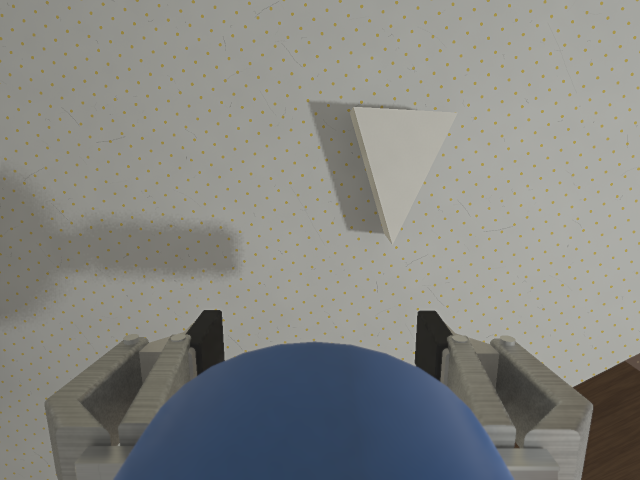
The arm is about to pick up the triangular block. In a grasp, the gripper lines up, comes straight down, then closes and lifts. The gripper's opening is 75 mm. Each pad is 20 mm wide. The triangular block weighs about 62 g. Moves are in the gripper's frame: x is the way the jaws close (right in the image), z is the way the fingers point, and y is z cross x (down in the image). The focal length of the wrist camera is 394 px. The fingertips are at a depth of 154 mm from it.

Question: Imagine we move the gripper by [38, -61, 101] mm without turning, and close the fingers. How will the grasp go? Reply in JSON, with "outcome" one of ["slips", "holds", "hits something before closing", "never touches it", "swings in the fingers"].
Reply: {"outcome": "holds"}

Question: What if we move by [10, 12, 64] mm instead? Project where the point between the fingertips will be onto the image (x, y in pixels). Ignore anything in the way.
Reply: [337, 304]

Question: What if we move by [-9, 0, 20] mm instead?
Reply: [298, 316]

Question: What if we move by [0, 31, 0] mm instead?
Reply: [319, 407]

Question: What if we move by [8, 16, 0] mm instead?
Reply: [339, 374]
